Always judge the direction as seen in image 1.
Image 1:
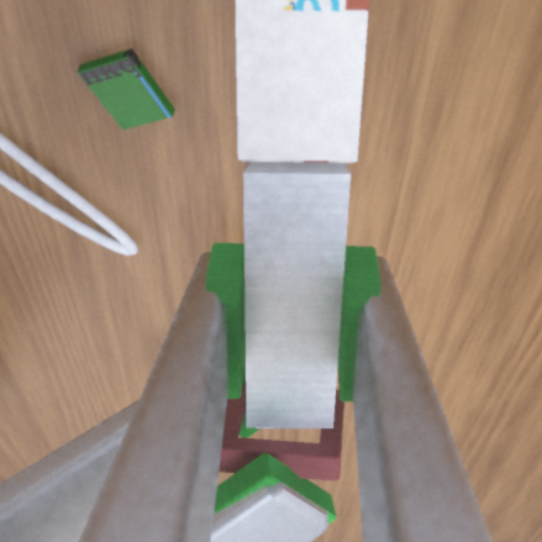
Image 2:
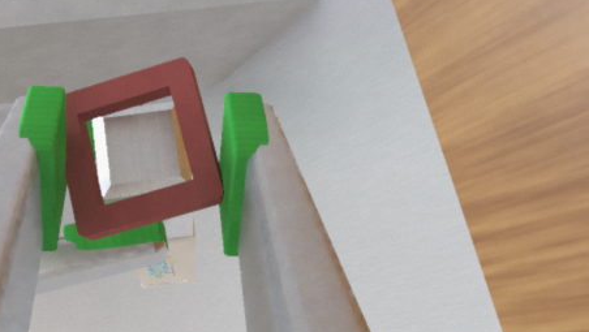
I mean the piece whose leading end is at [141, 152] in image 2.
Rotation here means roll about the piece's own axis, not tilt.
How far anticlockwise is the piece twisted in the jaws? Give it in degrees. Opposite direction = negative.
-15
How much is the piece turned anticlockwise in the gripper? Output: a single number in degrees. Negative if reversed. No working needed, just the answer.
-15
